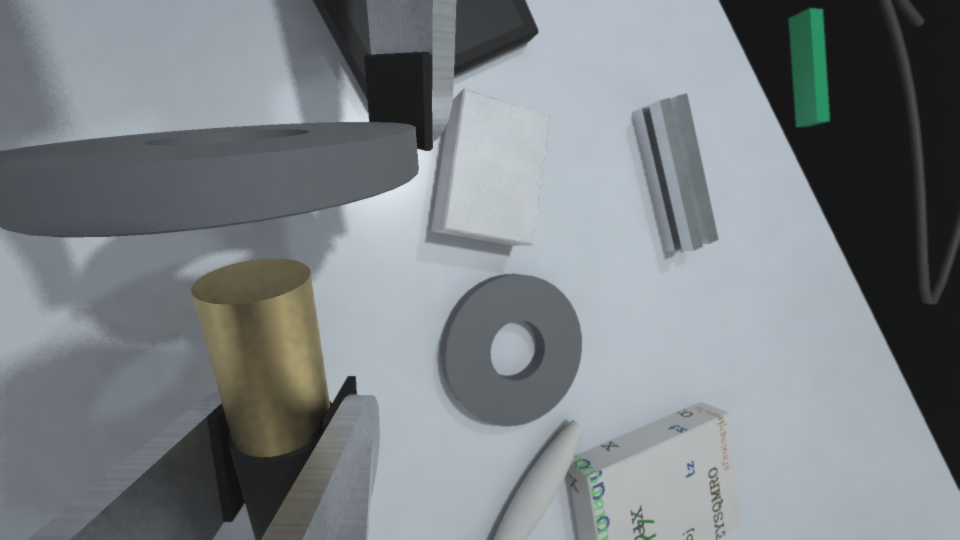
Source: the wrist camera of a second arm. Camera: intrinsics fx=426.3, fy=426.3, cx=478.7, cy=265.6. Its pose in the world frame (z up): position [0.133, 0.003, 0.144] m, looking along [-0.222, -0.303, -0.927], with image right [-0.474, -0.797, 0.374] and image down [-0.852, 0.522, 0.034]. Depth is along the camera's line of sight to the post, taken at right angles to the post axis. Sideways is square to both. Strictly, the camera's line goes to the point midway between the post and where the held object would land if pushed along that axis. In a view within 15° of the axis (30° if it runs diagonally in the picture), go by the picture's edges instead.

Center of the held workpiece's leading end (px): (244, 182)
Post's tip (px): (253, 278)
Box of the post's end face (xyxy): [191, 258, 310, 304]
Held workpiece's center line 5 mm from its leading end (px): (236, 149)
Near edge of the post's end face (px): (257, 301)
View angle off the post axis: 67 degrees
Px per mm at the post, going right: 7.2
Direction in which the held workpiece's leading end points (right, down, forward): [0.04, 0.92, 0.38]
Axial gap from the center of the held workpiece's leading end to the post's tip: 13.5 mm
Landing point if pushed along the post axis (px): (259, 260)
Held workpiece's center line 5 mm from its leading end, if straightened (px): (238, 149)
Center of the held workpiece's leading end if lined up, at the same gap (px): (236, 193)

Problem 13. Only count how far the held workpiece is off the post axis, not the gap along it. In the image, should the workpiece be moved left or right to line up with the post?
Left

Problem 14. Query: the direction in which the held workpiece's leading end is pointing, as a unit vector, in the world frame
[-0.89, 0.34, -0.31]

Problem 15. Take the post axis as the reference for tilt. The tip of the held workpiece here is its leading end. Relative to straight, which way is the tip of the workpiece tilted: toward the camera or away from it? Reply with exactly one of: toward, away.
toward

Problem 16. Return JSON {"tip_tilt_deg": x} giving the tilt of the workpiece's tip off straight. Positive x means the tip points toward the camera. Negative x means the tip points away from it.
{"tip_tilt_deg": 3}

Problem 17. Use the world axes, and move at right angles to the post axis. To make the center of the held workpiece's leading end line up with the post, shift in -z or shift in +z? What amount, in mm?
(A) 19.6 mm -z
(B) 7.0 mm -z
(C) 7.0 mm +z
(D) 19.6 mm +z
C

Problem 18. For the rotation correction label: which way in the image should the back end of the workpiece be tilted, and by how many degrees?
Right, 2°

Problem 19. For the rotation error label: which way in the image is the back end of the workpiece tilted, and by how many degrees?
Left, 2°

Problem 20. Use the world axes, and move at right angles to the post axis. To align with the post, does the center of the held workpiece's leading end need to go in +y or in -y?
+y

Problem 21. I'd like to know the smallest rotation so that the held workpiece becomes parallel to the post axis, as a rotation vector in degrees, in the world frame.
[0, -3, -3]

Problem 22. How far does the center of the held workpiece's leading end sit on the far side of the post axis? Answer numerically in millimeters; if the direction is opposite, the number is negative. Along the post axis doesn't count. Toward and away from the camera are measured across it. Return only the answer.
7.4

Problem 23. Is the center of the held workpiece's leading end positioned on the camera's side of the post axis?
No
